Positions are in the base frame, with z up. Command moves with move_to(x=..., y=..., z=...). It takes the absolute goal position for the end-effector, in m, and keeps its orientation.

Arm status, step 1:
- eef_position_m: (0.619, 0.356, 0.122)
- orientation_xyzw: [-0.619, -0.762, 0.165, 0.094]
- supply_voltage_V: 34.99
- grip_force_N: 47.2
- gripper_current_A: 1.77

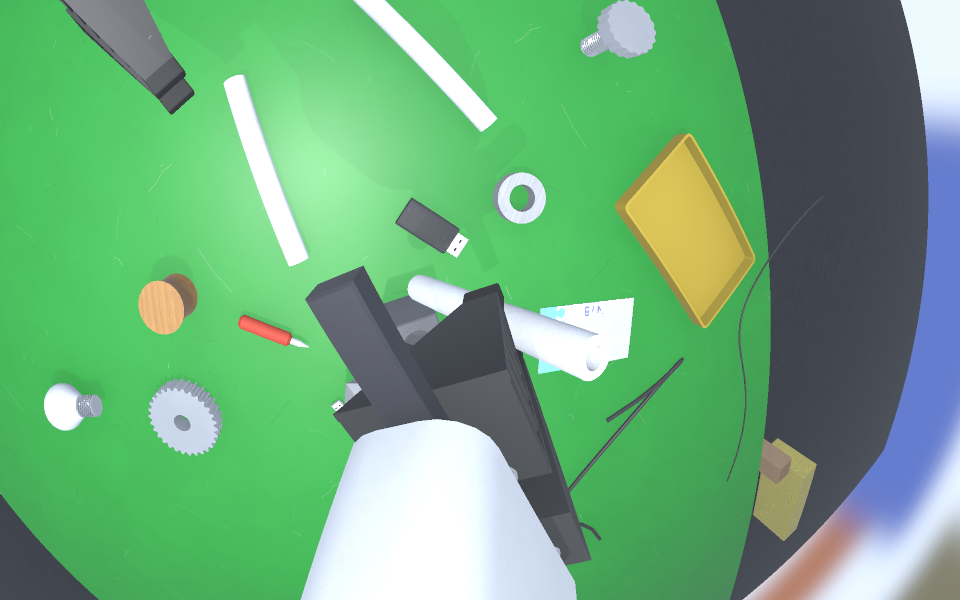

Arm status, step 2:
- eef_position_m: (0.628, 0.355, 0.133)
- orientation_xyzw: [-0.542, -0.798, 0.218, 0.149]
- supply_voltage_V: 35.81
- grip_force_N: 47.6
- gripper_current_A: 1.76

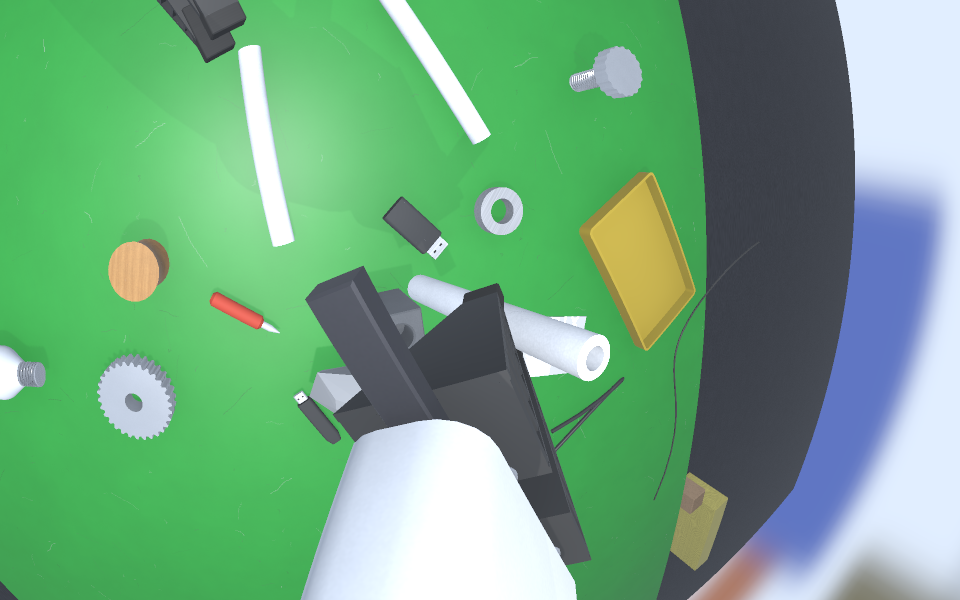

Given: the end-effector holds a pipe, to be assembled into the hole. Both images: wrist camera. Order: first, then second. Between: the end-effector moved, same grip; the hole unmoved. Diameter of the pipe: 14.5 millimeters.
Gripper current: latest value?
1.76 A
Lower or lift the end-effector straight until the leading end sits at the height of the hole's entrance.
move_to(x=0.628, y=0.355, z=0.122)
